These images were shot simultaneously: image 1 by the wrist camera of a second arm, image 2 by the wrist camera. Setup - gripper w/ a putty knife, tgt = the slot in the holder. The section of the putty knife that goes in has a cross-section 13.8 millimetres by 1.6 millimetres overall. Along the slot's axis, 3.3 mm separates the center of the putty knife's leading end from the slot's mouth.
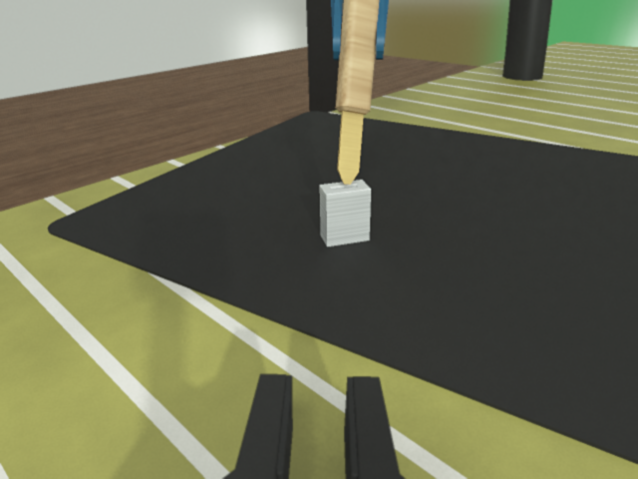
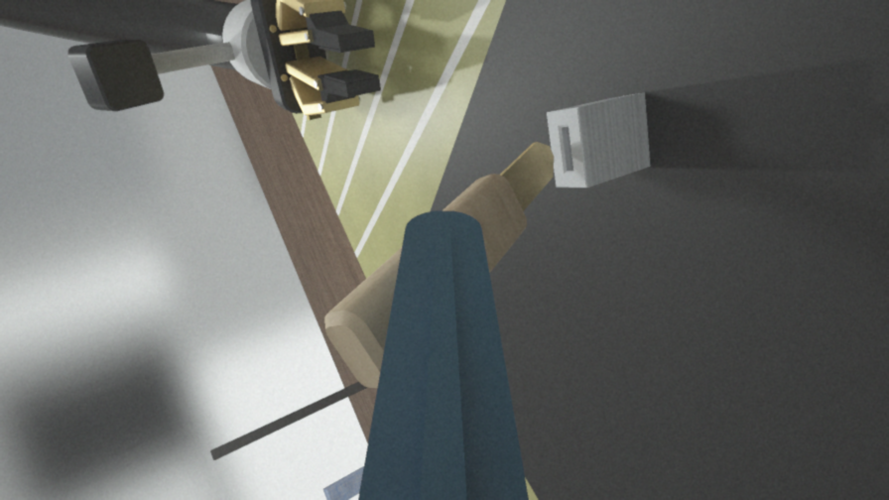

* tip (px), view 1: (347, 184)
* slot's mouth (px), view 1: (345, 186)
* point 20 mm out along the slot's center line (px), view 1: (345, 154)
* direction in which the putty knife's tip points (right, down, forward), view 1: [-0.08, 1.00, 0.06]
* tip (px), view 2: (550, 151)
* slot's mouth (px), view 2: (566, 149)
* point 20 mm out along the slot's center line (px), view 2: (523, 161)
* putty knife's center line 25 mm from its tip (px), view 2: (524, 180)
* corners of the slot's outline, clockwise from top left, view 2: (559, 127), (566, 126), (572, 171), (565, 171)
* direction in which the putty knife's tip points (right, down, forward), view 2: [0.51, -0.51, 0.69]
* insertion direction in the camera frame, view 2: [0.83, -0.30, 0.46]
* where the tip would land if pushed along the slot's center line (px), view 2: (557, 149)
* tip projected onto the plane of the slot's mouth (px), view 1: (346, 189)
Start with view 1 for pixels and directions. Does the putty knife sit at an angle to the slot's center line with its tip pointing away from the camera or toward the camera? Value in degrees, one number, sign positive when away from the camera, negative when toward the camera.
-26
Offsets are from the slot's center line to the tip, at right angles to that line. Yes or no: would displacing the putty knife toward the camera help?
No
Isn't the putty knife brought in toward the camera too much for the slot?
Yes
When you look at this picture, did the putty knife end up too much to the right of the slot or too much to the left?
right
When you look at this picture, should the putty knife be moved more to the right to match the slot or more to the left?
left
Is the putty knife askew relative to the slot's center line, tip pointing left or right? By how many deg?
left, 4°
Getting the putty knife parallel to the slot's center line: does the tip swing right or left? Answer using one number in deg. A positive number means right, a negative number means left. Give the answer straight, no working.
4
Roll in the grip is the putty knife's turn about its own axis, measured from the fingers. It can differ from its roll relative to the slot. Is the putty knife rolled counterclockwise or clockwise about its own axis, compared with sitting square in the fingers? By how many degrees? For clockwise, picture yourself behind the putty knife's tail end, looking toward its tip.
counterclockwise, 31°
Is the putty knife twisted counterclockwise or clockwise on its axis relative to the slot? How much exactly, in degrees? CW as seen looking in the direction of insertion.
counterclockwise, 10°
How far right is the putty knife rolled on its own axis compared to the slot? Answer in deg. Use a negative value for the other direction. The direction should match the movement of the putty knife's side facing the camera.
10
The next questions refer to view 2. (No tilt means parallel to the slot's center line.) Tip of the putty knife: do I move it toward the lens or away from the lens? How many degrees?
Toward the lens, 22°
